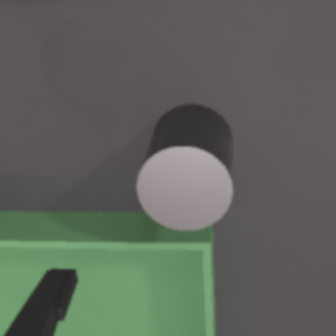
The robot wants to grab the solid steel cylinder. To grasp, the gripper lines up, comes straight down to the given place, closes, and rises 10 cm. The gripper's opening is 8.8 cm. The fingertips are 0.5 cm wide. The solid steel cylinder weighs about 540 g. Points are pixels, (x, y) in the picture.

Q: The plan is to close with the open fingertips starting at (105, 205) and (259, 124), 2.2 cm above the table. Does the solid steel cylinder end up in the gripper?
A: Yes.
